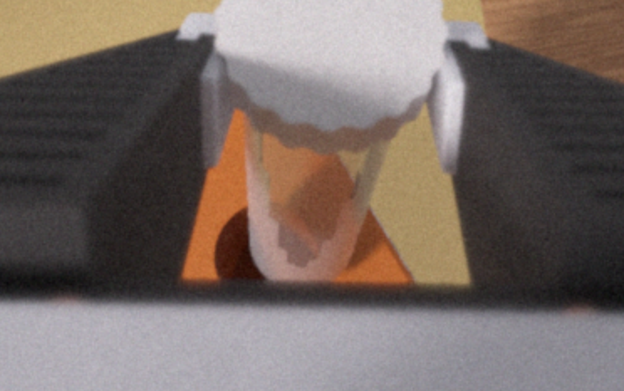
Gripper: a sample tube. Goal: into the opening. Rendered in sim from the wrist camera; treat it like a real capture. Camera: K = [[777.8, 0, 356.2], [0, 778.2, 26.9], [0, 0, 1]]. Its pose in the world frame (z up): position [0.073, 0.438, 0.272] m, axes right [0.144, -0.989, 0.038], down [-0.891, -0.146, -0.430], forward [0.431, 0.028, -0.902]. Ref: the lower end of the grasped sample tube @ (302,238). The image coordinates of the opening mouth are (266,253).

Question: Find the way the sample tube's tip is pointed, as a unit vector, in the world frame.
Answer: [-0.11, 0.05, -0.99]
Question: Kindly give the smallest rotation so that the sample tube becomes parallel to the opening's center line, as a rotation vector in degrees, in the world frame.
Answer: [-3, -7, 0]
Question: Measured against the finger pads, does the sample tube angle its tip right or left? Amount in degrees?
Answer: Left, 3°
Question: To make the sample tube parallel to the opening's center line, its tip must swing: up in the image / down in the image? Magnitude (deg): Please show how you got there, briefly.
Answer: Tip at (302,238)
50 mm back along its center line: (312,166)
If it were straight, that would be at (295,191)
The difference has a component of 26.0 px up in the image
At about 4.95 px/mm, that's 26.0 / 4.95 = 5.3 mm
Its back end leans asin(5.3 / 50) = 6° that way, so its tip points down in the image
Final answer: Up, 6°
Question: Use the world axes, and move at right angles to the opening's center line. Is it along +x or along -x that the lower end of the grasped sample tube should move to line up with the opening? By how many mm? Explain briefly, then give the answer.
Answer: Move right ≈ -9.8 mm, along [0.14, -0.99, 0.00]
Move down in the image ≈ 2.0 mm, along [-0.99, -0.14, 0.00]
x: -9.8 × 0.14 + 2.0 × -0.99 = -3.4 mm
Final answer: -x, 3.4 mm
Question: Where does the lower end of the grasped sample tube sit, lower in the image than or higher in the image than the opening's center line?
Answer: Higher
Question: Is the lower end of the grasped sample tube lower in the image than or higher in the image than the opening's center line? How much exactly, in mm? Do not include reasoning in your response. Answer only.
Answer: Higher, 2.0 mm
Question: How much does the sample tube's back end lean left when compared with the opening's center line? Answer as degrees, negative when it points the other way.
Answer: -4
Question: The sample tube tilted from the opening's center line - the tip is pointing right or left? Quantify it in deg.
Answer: Left, 4°
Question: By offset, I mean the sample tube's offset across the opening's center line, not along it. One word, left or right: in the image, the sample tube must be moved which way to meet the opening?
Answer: left
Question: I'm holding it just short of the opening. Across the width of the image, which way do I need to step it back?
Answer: To the left.
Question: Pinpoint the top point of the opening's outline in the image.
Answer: (268,201)
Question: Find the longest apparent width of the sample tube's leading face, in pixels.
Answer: 93 px
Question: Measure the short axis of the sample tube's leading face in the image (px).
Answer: 92 px
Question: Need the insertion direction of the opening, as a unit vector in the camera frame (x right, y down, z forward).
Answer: [-0.04, 0.43, 0.90]
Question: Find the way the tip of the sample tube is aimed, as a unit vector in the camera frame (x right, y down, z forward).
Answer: [-0.10, 0.52, 0.85]
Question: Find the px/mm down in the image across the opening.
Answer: 3.9
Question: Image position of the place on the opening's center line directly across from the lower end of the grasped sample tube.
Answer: (263,246)
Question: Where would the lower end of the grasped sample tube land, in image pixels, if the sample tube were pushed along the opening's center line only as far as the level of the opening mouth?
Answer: (303,246)
